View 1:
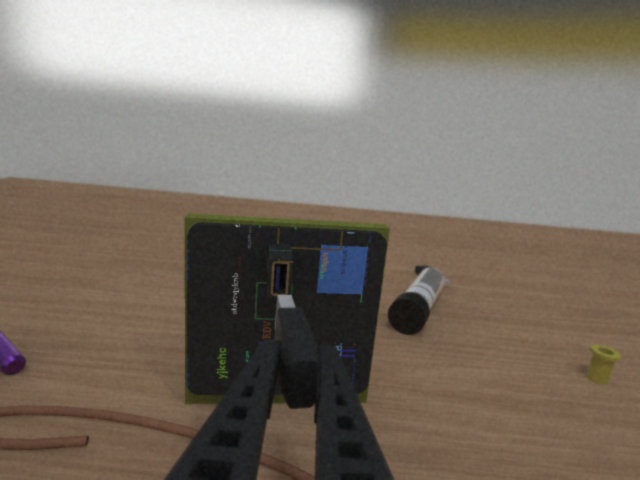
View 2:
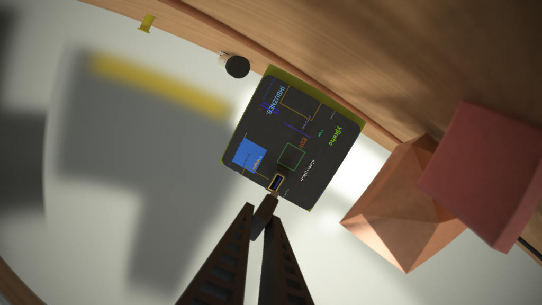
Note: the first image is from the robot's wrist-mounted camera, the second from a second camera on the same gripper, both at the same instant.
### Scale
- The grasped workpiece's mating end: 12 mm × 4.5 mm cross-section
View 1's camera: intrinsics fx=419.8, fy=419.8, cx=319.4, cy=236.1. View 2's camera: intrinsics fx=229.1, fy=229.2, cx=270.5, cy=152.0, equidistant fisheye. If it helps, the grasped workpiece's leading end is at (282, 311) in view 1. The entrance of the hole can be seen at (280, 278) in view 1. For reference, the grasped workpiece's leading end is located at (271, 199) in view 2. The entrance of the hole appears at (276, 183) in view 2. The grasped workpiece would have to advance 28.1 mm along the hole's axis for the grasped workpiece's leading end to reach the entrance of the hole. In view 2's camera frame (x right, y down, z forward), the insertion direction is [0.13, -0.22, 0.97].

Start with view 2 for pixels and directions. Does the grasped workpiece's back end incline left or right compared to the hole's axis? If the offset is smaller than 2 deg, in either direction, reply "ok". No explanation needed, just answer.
Left
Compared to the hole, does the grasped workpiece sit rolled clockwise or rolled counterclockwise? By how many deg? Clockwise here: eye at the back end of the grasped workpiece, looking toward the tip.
Clockwise, 1 deg
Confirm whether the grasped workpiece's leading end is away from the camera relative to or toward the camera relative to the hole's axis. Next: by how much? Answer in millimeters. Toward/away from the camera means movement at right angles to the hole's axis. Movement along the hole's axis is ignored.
0.0 mm
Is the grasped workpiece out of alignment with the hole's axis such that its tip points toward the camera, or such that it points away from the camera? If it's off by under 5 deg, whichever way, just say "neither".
neither
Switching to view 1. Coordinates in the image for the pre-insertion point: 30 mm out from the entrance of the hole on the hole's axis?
(283, 314)
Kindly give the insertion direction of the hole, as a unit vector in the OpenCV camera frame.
[-0.12, -0.28, 0.95]
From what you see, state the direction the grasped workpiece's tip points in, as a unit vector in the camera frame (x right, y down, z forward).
[-0.21, -0.29, 0.94]
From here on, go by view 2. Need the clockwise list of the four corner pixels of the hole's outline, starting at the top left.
(277, 174), (283, 177), (275, 191), (269, 188)
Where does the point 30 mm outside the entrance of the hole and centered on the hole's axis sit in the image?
(270, 200)
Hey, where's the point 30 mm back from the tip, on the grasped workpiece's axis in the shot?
(258, 221)
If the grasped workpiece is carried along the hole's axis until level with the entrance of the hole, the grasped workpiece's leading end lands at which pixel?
(276, 183)
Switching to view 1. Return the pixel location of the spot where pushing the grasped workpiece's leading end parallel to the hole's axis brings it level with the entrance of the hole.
(280, 278)
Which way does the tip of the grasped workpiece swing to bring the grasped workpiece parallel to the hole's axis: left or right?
Right
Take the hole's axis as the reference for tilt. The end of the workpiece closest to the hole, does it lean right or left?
It leans left.
